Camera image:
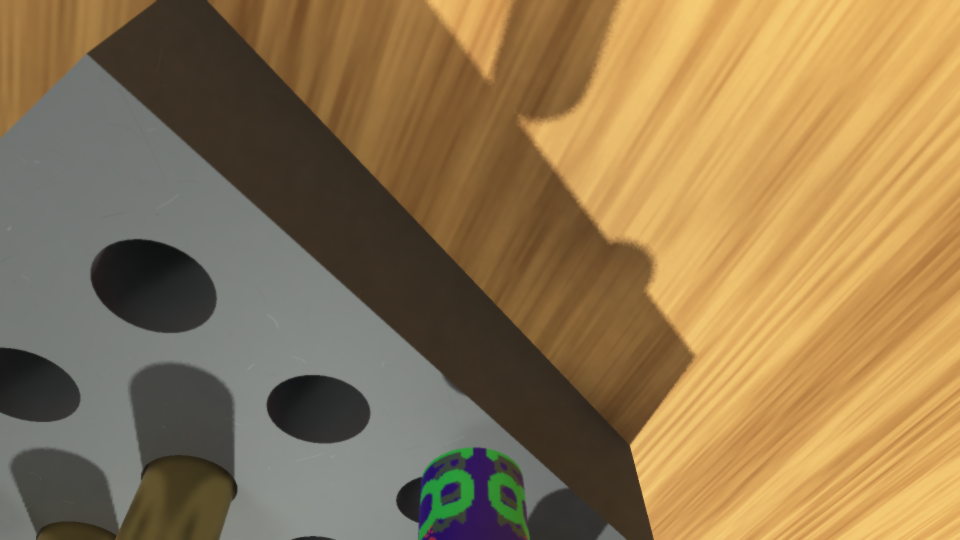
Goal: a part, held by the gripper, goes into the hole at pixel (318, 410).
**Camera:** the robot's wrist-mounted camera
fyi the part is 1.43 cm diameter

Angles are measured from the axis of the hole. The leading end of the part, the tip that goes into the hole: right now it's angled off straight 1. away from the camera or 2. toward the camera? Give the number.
1
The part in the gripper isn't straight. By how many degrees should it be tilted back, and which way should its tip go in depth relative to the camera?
4°, tip toward the camera
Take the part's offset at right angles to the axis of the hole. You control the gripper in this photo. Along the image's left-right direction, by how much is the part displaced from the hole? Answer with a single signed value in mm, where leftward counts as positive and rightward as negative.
-23.0 mm
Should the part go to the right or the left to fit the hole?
It should go to the left.
